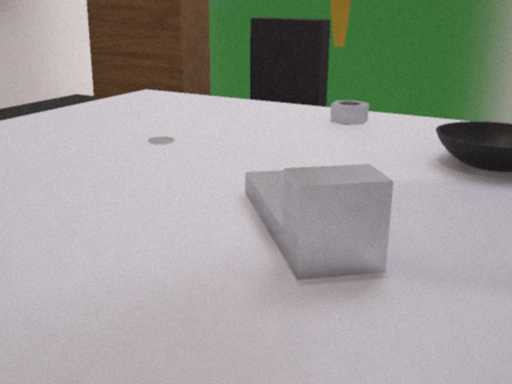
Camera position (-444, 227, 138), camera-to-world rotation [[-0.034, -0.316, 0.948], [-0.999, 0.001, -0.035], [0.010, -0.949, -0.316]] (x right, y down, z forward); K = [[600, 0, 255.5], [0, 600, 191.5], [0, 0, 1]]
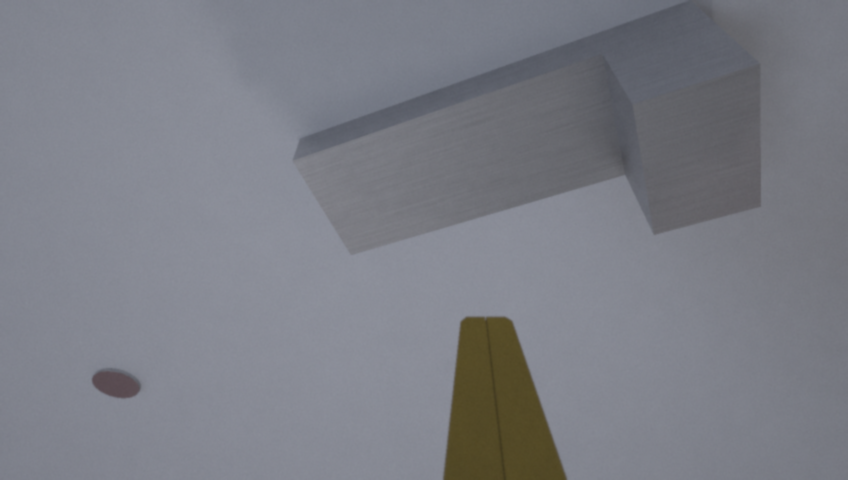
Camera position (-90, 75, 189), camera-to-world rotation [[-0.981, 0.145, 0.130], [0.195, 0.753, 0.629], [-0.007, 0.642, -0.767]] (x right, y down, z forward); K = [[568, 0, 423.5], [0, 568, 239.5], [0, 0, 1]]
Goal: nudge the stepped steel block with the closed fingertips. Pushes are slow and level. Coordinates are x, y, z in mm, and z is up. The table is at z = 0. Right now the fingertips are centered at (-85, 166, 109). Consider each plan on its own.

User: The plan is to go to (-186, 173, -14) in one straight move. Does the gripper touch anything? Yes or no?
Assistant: Yes

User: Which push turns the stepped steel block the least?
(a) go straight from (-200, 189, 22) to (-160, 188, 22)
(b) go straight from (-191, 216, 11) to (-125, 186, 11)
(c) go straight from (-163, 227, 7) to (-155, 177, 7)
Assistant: (a)

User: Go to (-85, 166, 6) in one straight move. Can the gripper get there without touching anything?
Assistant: No.
